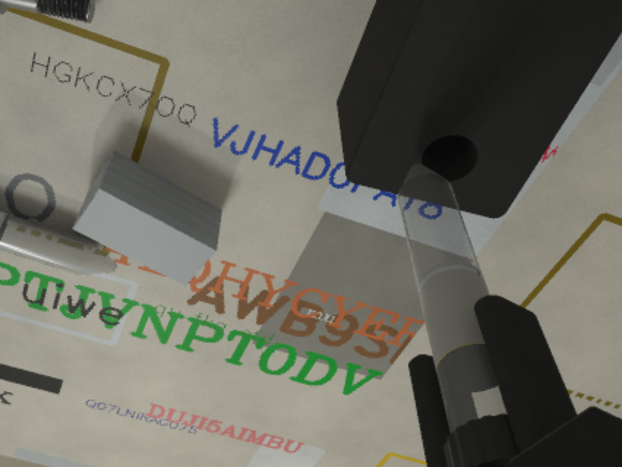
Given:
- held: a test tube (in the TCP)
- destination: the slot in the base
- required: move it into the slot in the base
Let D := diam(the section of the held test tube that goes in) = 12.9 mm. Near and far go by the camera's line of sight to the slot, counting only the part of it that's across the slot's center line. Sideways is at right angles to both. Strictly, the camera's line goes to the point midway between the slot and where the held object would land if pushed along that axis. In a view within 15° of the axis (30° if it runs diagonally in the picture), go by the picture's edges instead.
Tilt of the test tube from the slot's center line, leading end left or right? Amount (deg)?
0°
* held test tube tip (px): (417, 168)
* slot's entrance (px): (449, 158)
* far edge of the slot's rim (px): (455, 180)
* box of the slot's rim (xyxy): [421, 135, 477, 181]
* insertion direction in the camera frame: [0.05, -0.58, 0.81]
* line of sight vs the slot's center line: 35°
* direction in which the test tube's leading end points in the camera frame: [0.05, -0.58, 0.81]
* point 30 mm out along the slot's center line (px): (476, 233)
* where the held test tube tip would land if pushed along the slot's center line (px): (415, 161)
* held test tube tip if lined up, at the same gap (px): (452, 166)
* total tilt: 0°
